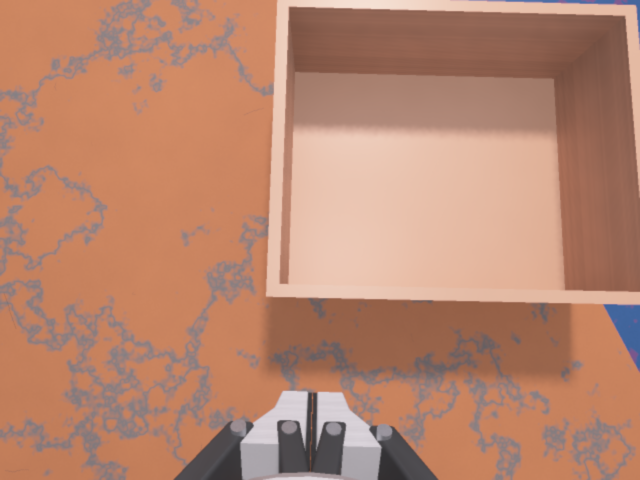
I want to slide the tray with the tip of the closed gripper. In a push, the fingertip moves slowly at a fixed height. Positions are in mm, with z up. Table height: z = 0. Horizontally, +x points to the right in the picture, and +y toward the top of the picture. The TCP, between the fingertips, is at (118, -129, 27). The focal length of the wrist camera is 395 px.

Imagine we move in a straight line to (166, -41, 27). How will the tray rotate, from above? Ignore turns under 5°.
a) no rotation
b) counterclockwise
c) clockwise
a
